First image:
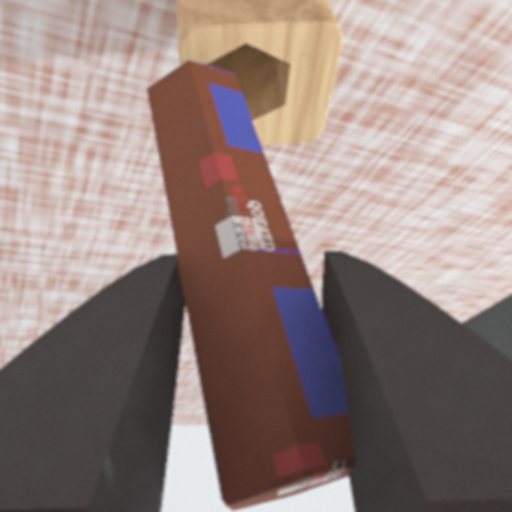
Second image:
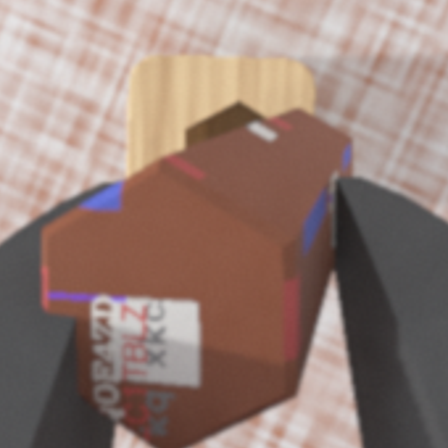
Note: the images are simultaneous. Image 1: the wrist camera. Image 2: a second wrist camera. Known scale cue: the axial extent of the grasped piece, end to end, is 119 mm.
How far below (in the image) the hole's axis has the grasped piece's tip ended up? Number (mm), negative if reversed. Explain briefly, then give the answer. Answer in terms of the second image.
Tip at (300, 167), hole at (236, 162)
Gap along the axis ≈ 4.6 mm
Pushed straight in, it lands at (300, 164)
Its miss has a component of 1.8 px down in the image
Scale that way ≈ 3.43 px/mm
Offset = 1.8 / 3.43 = 0.5 mm
Final answer: 0.5
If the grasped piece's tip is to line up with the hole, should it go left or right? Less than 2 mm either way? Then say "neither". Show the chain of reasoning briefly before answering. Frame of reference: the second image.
Tip at (300, 167), hole at (236, 162)
Gap along the axis ≈ 4.6 mm
Pushed straight in, it lands at (300, 164)
Its miss has a component of 63.3 px right
Scale that way ≈ 3.46 px/mm
Offset = 63.3 / 3.46 = 18.3 mm
Final answer: Left
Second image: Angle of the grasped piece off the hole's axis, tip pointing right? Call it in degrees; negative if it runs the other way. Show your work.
Tip at (300, 167)
50 mm back along its center line: (269, 199)
If it were straight, that would be at (298, 202)
The difference has a component of 29.6 px left
At about 4.82 px/mm, that's 29.6 / 4.82 = 6.1 mm
Its tail end leans asin(6.1 / 50) = 7° that way, so its tip points right
Final answer: 7
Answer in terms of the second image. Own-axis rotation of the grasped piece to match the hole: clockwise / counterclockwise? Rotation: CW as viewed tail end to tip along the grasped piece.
Clockwise
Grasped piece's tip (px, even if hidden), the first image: (193, 98)
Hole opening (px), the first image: (244, 87)
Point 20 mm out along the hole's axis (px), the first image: (251, 126)
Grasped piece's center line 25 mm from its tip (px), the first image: (207, 150)
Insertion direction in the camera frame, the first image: [-0.13, -0.79, 0.61]
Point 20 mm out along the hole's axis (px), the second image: (229, 172)
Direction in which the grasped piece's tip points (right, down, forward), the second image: [0.23, -0.05, 0.97]
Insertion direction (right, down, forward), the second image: [0.11, -0.05, 0.99]
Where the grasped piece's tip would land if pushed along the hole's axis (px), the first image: (192, 90)
